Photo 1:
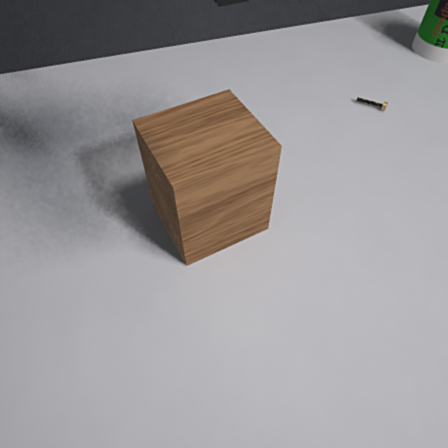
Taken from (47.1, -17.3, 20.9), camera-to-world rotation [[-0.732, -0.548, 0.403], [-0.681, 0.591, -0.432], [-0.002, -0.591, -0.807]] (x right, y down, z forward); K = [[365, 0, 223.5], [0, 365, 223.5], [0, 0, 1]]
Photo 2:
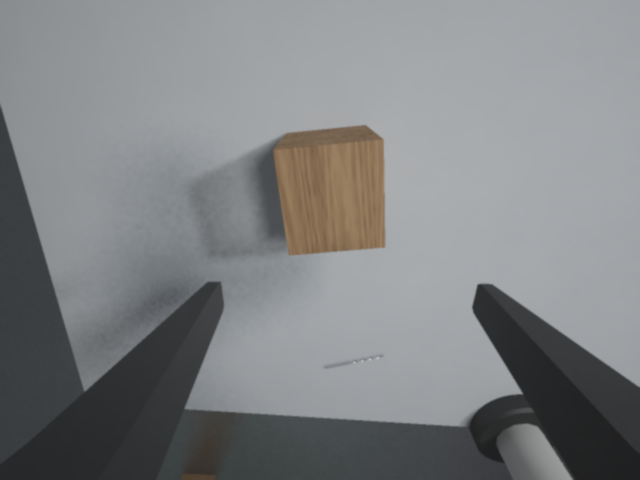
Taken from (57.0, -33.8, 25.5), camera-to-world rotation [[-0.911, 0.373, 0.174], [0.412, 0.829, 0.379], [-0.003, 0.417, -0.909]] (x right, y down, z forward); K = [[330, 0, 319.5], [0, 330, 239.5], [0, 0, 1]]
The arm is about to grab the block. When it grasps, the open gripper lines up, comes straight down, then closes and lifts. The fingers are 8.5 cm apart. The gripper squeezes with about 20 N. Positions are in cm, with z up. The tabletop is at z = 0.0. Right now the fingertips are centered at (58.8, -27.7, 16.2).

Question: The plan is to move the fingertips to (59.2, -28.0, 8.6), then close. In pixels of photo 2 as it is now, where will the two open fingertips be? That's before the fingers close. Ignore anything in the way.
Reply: (250, 213) and (406, 214)

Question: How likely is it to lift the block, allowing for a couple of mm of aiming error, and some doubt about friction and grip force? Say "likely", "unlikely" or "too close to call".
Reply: unlikely

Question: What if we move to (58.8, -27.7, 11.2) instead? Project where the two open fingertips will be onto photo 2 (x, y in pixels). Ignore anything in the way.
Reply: (251, 234) and (430, 236)
